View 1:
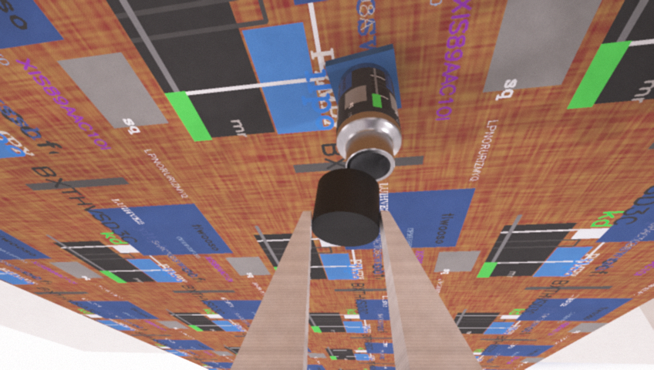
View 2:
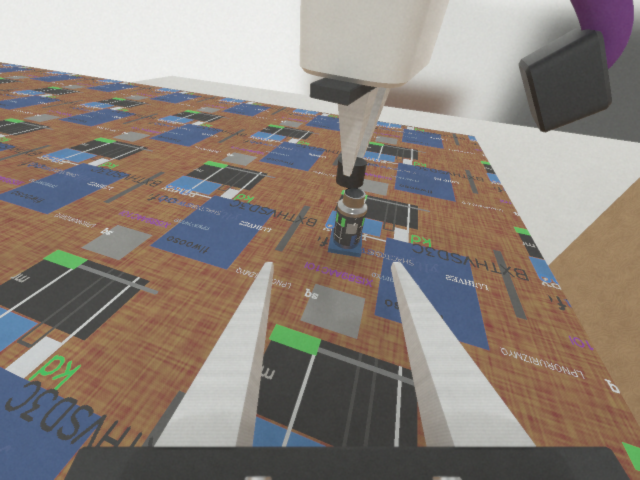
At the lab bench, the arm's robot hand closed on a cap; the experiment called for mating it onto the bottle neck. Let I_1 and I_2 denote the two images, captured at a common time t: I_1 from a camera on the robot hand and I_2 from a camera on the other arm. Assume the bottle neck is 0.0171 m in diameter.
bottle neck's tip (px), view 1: (370, 167)
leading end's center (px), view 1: (348, 188)
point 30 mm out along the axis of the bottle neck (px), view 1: (374, 243)
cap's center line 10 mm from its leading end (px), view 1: (346, 211)
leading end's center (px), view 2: (349, 182)
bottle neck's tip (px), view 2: (355, 192)
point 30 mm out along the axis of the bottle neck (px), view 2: (362, 155)
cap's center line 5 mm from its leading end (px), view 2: (350, 176)
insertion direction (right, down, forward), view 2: [-0.07, 0.75, 0.66]
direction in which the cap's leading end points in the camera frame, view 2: [-0.06, 0.79, 0.61]
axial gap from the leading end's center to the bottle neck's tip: 3.2 mm
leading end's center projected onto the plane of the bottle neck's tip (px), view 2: (348, 186)
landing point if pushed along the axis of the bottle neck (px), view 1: (348, 181)
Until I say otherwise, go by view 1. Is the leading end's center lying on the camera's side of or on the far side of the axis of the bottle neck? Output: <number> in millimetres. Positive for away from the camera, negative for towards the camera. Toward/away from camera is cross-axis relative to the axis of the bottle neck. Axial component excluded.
7.3
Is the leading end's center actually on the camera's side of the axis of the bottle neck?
no
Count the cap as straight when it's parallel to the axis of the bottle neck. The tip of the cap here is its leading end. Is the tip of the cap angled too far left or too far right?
Too far right
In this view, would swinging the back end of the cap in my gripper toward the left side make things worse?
Yes
